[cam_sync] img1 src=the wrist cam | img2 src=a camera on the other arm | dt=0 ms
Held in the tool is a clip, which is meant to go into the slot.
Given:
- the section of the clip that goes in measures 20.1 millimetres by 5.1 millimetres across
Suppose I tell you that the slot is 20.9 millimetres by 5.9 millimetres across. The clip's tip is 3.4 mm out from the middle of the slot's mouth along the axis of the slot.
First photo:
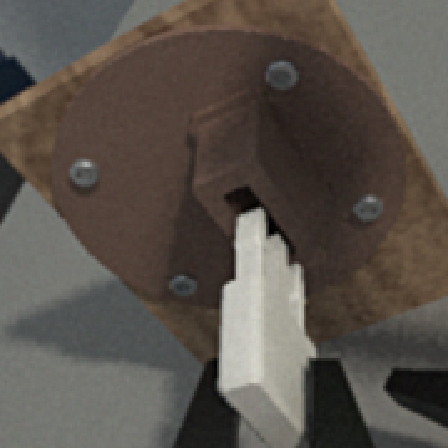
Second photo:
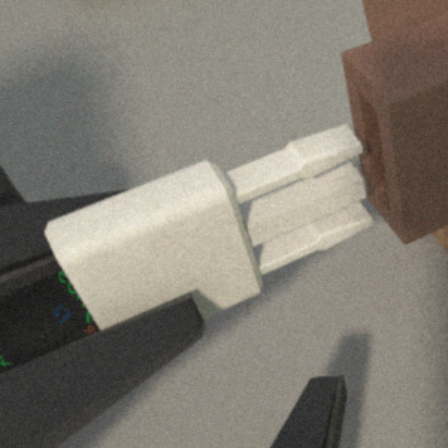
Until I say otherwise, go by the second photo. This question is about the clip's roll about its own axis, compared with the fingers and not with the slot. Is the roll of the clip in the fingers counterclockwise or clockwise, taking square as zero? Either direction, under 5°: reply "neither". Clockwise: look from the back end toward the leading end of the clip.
counterclockwise
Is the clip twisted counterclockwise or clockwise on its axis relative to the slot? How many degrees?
3° clockwise
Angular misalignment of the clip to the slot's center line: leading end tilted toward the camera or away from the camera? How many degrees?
0°
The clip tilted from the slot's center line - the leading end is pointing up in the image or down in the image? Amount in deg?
0°
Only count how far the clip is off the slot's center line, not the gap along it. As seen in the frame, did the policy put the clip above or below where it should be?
Below
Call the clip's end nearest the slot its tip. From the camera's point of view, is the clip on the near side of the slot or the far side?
The far side.
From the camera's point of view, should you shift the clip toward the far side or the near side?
The near side
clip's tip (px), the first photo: (270, 243)
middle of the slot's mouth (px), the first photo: (261, 225)
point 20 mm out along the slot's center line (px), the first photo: (261, 299)
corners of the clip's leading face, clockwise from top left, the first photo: (237, 216), (261, 207), (302, 269), (279, 277)
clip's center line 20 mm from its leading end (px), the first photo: (271, 319)
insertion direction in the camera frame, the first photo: [-0.01, -0.72, 0.70]
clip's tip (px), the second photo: (359, 176)
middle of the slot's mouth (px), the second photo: (375, 154)
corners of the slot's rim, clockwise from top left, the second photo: (357, 89), (376, 111), (391, 213), (374, 192)
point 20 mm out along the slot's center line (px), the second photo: (254, 205)
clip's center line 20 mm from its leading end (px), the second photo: (238, 228)
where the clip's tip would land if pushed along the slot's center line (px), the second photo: (379, 168)
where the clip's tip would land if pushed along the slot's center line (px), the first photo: (270, 232)
